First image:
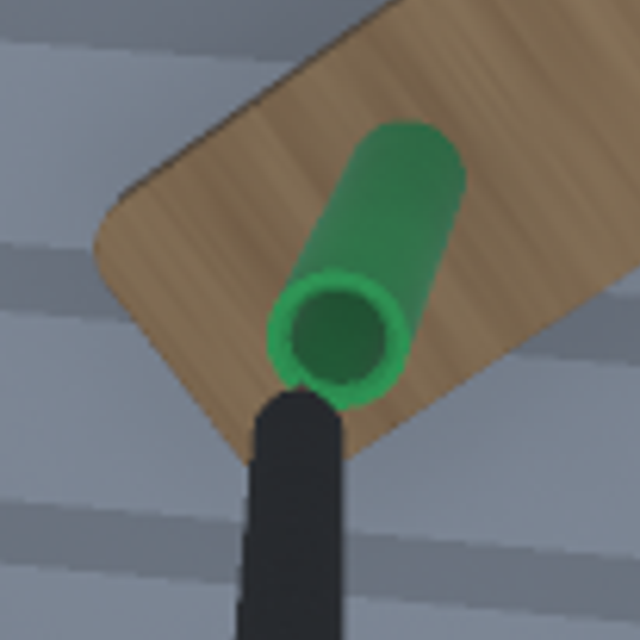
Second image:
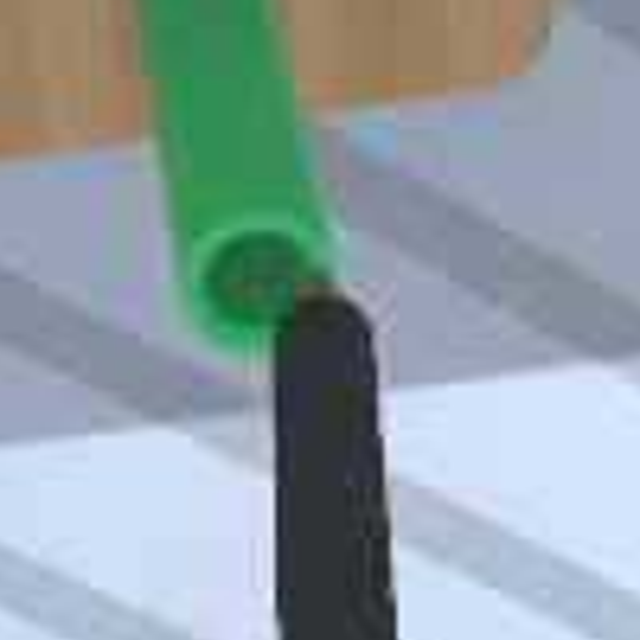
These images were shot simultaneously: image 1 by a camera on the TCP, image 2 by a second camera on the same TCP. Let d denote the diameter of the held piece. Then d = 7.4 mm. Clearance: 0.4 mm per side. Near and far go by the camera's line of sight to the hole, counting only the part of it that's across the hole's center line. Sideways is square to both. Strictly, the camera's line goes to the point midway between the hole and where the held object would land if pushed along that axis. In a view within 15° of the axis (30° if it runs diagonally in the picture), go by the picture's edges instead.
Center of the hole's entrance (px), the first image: (337, 340)
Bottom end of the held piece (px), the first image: (300, 387)
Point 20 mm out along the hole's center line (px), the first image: (305, 416)
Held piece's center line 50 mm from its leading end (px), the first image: (289, 621)
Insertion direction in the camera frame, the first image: [0.13, -0.37, 0.92]
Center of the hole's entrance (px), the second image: (259, 285)
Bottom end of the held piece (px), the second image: (319, 271)
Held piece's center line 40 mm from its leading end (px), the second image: (332, 543)
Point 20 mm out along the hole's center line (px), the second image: (288, 427)
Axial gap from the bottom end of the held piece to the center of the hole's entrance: 1 mm
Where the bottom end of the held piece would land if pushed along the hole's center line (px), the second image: (317, 262)
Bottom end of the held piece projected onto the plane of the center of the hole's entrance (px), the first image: (303, 381)

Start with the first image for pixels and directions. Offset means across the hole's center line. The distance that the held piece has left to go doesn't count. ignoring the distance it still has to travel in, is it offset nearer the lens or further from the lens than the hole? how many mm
further from the lens, 5 mm

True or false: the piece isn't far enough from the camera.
False

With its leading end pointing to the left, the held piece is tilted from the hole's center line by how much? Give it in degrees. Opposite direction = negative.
+6.8
